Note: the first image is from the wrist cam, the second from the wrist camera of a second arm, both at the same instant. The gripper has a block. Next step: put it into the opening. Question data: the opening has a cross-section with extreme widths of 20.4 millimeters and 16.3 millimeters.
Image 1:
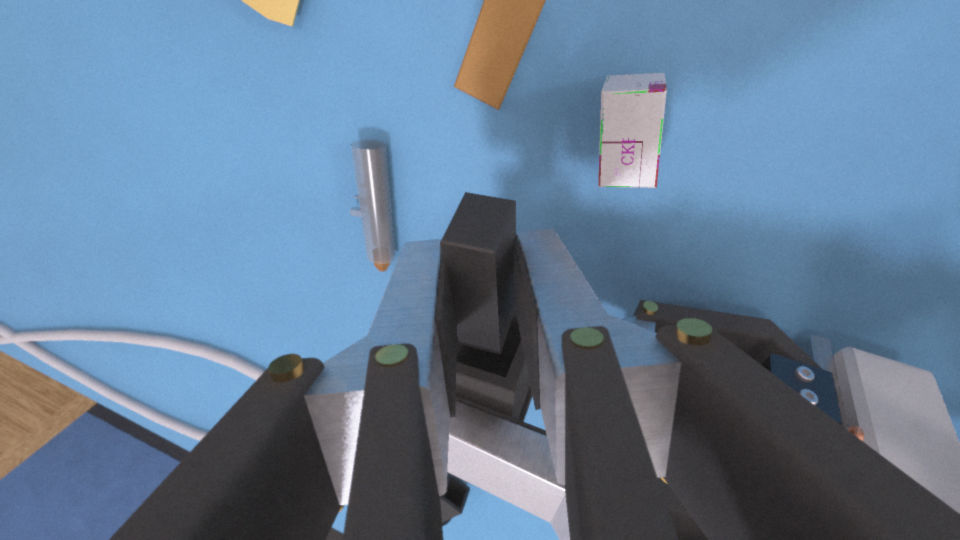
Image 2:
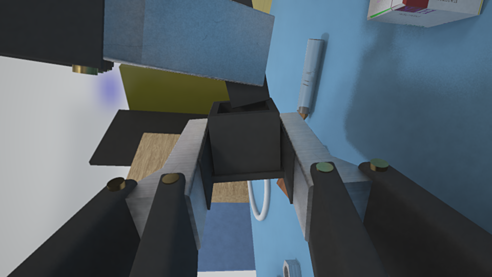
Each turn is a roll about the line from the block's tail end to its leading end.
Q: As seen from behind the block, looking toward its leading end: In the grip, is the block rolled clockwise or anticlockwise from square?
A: clockwise
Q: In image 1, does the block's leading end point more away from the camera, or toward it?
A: away
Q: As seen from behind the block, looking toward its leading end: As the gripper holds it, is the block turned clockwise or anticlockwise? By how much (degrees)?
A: clockwise, 22°
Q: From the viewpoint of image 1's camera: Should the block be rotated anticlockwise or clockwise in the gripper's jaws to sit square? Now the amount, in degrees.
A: anticlockwise, 22°
